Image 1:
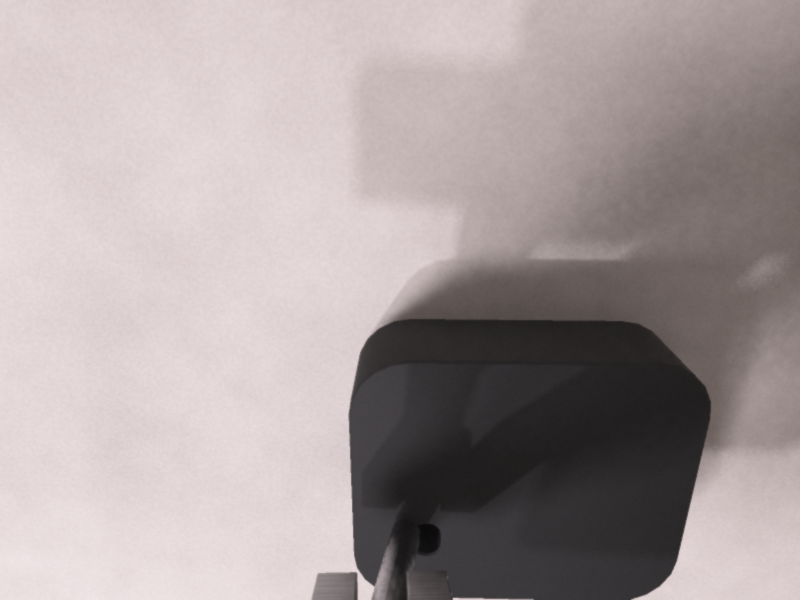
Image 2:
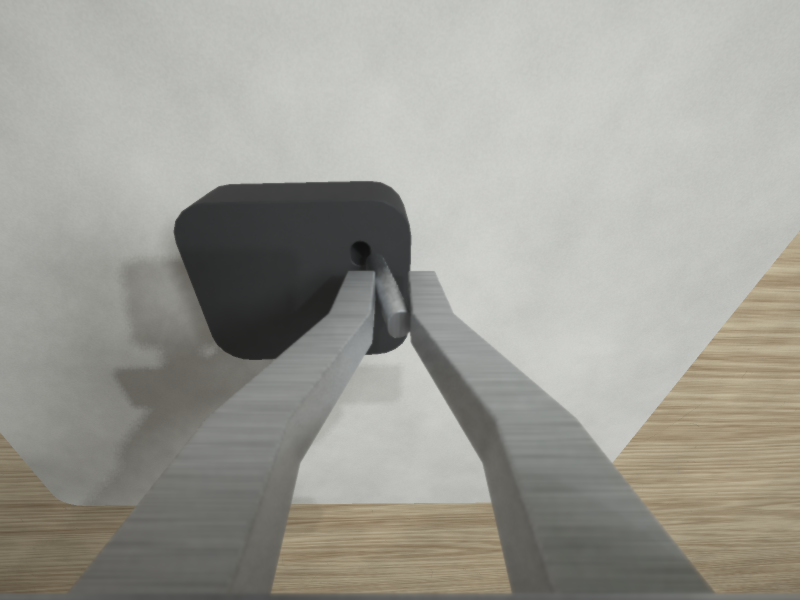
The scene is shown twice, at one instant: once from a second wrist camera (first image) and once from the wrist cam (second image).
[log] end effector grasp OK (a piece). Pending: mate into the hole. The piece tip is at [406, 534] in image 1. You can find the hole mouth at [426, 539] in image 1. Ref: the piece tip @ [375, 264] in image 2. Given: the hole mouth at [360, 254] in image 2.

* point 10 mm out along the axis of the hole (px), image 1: [427, 577]
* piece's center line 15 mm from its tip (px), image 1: [391, 591]
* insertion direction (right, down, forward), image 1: [0.02, -0.36, 0.93]
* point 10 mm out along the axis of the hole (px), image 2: [359, 269]
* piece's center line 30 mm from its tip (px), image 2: [398, 320]
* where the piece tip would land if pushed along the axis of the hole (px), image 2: [374, 262]
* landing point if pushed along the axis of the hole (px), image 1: [406, 528]

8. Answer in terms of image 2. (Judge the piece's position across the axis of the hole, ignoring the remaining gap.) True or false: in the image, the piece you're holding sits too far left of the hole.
False

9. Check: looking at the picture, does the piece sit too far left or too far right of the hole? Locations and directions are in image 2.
Too far right

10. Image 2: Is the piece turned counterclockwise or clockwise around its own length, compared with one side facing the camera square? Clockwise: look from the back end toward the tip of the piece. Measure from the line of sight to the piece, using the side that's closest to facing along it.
clockwise

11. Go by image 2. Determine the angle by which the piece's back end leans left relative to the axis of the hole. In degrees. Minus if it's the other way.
-10

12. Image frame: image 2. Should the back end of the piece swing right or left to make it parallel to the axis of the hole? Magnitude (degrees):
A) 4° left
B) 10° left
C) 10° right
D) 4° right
B

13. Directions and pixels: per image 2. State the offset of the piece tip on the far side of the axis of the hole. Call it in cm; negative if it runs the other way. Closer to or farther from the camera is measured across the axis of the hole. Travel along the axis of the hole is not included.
0.3

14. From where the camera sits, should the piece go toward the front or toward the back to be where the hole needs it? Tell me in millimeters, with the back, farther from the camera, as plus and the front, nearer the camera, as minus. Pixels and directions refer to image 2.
-3 mm

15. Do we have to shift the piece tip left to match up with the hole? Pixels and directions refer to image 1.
no

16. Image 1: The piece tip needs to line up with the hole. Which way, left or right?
right

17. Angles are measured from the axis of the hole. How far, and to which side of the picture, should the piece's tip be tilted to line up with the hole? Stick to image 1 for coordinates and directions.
10° to the left

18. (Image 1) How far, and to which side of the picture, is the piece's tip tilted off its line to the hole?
10° to the right
